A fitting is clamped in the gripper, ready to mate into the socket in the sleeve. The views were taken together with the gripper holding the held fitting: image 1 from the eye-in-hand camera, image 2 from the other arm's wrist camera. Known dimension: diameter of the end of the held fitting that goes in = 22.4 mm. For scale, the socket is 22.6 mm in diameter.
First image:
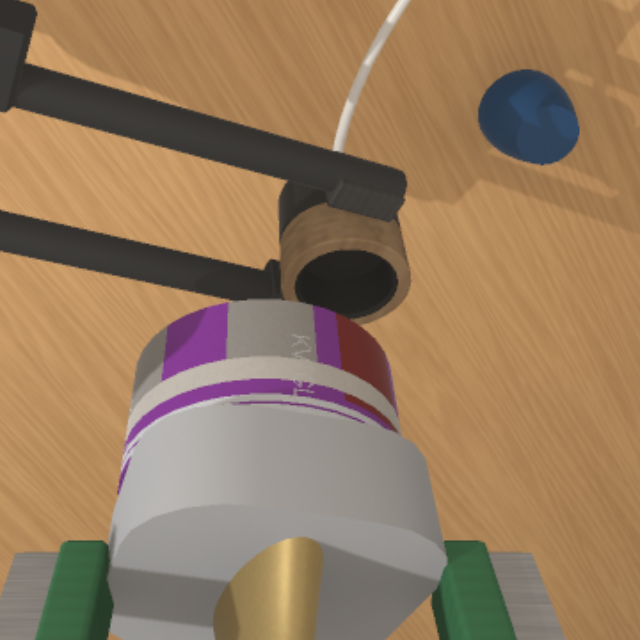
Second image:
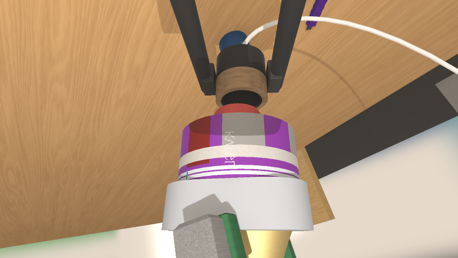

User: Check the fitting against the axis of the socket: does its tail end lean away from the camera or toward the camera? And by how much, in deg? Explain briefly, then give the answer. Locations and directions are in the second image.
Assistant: If it were straight, the fitting would be seen about 63° from end-on
It's seen about 63° from end-on
Its tail end leans 63 - 63 = 0°
So: 0°
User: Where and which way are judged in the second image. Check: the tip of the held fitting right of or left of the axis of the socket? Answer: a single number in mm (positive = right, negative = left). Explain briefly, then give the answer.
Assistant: Tip at x=237, y=114, socket at x=241, y=101
Gap along the axis ≈ 19.3 mm
Pushed straight in, it lands at x=236, y=80
Its miss has a component of 4.4 px left
Scale that way ≈ 1.8 px/mm
Offset = 4.4 / 1.8 = 2.4 mm
So: -2.4
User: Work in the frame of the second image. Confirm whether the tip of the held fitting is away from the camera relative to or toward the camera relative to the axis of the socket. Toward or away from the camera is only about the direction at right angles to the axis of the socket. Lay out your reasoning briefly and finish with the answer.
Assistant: The second image: tip at x=237, y=114, socket at x=241, y=101
The first image: tip at x=262, y=335, socket at x=346, y=286
Let g be the gap along the axis, d the offset away from the second image's camera, and s the offset to the right in the second image
s ≈ -2.4 mm
In the second image it looks 6.1 mm out along the axis: 0.86 g + 0.51 d = 6.1
In the first image it looks -18.9 mm across the axis (right is positive): 0.85 d + 0.53 s = -18.9
Solving: g = 19.4 mm, d = -20.7 mm
So: Toward
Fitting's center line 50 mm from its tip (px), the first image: x=264, y=584
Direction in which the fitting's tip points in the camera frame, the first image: [0.00, -0.62, 0.78]
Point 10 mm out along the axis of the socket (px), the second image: x=241, y=116
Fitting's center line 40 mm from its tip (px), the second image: x=238, y=199
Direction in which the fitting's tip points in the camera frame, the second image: [0.00, -0.92, 0.40]
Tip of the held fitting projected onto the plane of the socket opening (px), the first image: x=261, y=268
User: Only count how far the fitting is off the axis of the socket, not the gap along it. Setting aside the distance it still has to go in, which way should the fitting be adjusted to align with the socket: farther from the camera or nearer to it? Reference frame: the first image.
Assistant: Farther
